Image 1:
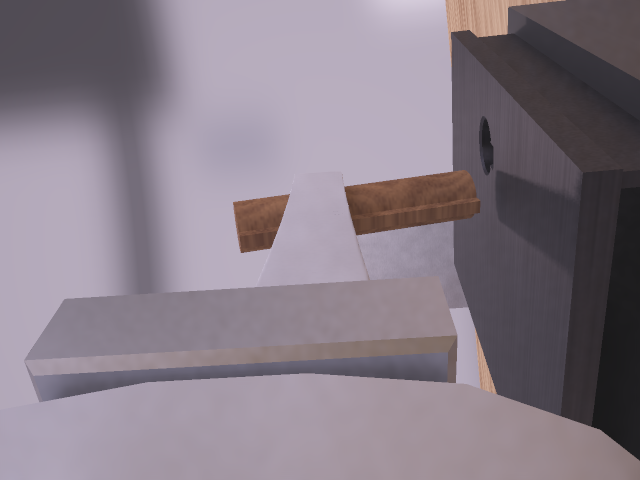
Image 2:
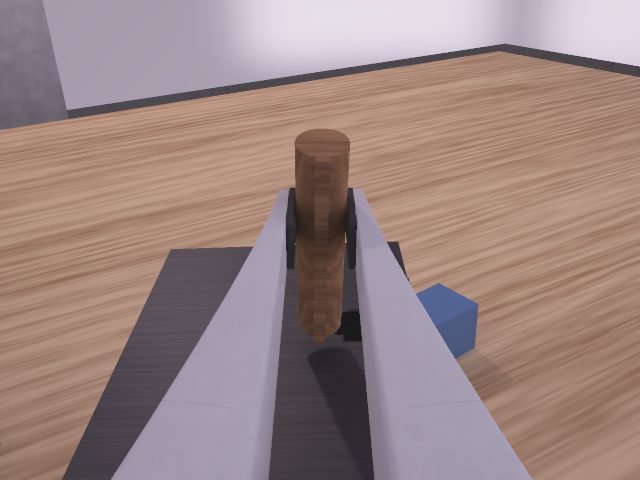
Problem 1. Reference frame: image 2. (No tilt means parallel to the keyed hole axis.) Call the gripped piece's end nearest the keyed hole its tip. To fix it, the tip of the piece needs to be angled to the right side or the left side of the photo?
It needs to be angled to the right side.

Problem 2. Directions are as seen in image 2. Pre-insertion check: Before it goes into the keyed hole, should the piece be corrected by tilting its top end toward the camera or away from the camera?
Its top end should be tilted 14° away from the camera.

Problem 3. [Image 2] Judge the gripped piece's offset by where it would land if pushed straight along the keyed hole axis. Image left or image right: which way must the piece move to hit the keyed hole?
Image right

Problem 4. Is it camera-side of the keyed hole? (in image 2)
Yes.

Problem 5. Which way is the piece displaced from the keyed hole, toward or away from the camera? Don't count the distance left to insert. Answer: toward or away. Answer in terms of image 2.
toward
